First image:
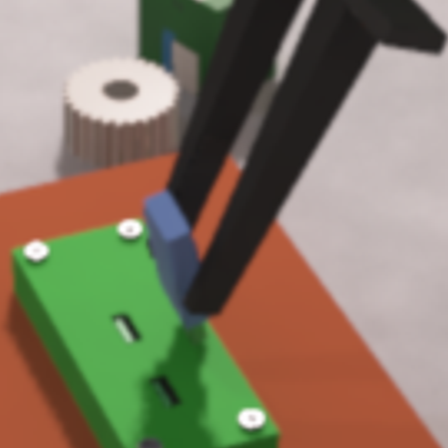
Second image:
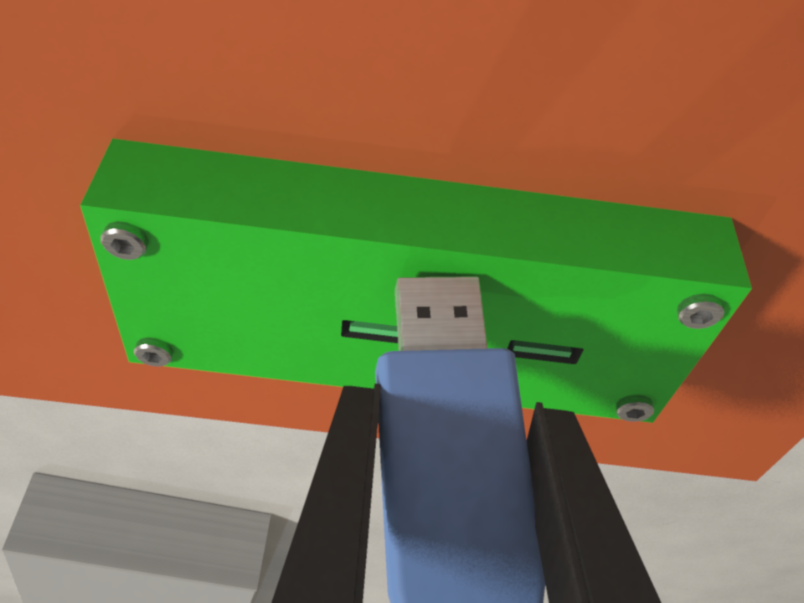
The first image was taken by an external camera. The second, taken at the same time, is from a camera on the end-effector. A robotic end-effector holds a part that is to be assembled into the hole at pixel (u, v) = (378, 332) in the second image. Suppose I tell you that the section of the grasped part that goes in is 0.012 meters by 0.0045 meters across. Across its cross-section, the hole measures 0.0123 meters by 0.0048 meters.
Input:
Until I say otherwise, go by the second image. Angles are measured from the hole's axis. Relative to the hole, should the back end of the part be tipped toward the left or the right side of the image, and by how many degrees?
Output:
Toward the left side, 8 degrees

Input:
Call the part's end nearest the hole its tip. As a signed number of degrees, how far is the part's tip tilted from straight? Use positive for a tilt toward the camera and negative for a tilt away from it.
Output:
+14°

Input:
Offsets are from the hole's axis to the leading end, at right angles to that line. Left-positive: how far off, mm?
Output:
-8 mm

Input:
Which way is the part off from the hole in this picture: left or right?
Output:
right

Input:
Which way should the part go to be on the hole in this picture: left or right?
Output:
left

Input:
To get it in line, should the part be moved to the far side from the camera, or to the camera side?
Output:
To the far side from the camera, 15 mm.
